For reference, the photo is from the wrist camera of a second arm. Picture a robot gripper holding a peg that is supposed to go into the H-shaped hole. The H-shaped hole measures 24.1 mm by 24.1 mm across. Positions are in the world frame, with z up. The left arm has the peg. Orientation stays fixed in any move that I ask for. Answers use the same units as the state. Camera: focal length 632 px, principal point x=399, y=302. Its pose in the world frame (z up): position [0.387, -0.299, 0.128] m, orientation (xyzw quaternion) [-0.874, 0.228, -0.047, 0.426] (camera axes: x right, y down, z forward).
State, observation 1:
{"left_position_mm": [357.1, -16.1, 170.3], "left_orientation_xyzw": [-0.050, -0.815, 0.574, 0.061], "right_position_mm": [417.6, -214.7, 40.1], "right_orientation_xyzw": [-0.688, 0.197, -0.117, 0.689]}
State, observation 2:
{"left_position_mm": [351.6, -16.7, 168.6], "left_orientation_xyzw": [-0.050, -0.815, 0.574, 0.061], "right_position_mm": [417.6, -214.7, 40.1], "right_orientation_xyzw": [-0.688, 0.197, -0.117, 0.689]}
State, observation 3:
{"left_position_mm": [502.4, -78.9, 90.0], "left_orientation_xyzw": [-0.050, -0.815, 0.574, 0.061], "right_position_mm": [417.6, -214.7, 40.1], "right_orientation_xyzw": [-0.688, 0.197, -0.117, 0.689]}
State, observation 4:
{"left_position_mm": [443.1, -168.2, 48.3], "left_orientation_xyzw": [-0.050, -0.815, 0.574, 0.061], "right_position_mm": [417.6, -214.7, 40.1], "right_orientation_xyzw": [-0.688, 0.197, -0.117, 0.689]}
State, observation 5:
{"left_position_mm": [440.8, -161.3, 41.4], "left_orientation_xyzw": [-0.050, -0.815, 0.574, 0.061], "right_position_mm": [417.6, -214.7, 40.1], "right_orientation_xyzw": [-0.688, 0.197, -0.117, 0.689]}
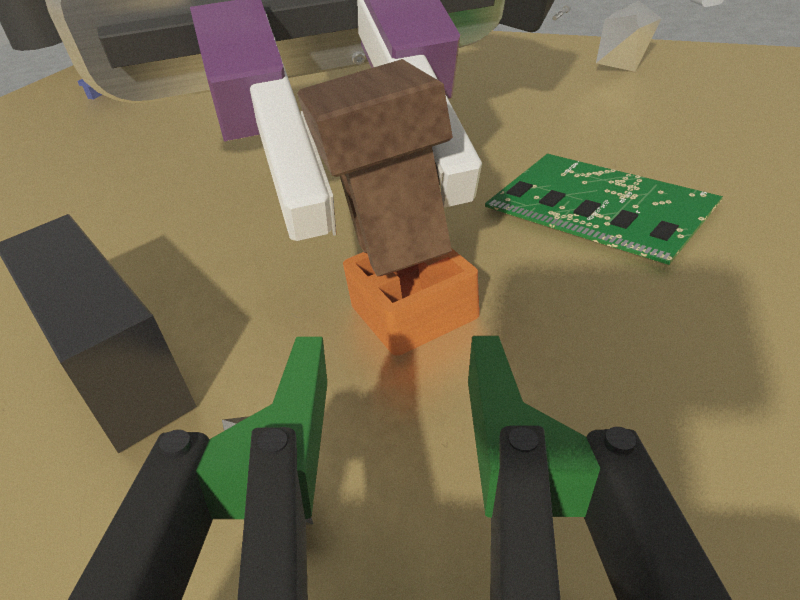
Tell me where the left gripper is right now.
[440.8, -161.3, 41.4]
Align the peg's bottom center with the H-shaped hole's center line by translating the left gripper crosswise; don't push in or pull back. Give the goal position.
[441.0, -162.5, 41.4]
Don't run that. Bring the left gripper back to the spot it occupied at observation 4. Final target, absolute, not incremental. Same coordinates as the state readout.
[443.1, -168.2, 48.3]
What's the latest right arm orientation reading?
[-0.688, 0.197, -0.117, 0.689]
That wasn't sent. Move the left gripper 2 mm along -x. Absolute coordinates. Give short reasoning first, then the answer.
Now at [440.8, -161.3, 41.4]
Move by [-2.0, 0.0, 0.0]
x: 440.8 - 2.0 = 438.8
y: -161.3 + 0.0 = -161.3
z: 41.4 + 0.0 = 41.4
=> [438.8, -161.3, 41.4]
